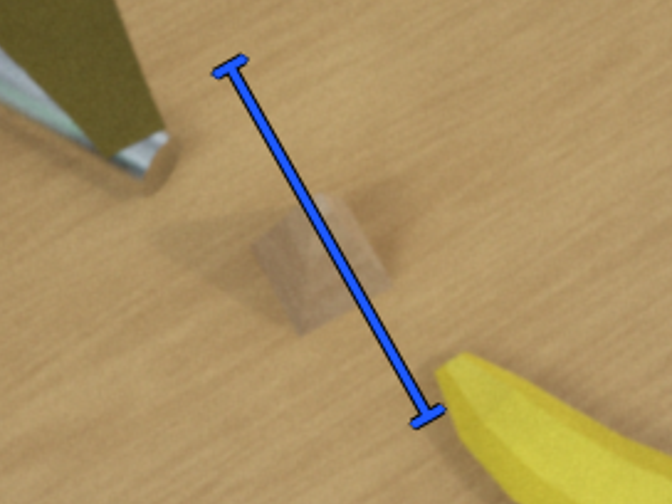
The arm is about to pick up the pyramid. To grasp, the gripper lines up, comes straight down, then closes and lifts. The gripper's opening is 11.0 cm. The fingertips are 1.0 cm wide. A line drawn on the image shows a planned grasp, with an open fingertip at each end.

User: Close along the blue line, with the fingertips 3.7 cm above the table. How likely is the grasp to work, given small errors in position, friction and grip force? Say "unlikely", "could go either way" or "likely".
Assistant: likely
